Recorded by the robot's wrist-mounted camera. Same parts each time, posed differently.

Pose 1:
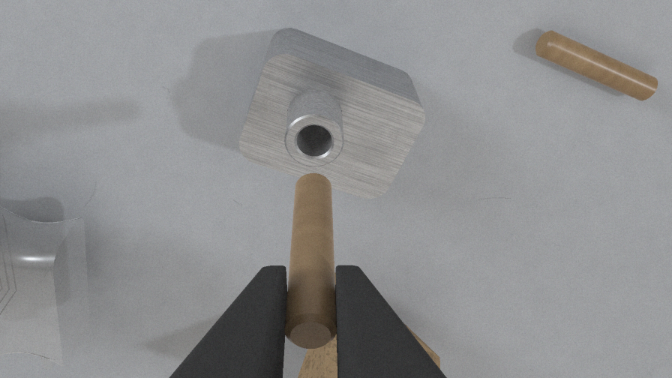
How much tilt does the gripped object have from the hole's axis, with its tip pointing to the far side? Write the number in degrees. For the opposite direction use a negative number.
0
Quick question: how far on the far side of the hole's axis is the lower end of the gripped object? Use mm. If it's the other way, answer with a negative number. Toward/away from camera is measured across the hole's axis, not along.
0.0
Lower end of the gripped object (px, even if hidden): (313, 186)
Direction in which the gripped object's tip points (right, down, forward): [-0.03, -0.56, 0.83]

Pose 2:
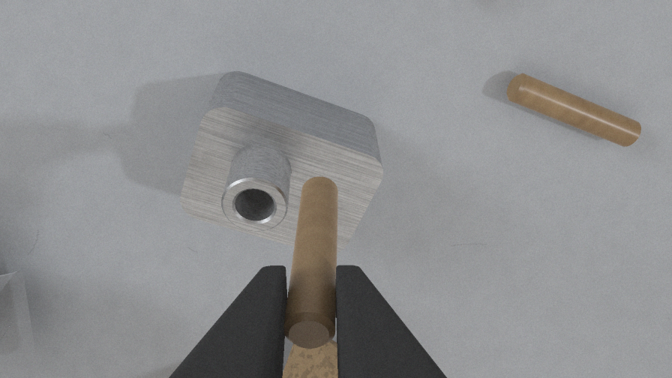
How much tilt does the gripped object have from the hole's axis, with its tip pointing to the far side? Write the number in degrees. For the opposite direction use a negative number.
+1
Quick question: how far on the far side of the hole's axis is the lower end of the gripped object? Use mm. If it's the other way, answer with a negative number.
-5.8
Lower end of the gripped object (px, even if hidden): (320, 189)
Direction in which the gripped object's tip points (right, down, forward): [0.01, -0.54, 0.84]
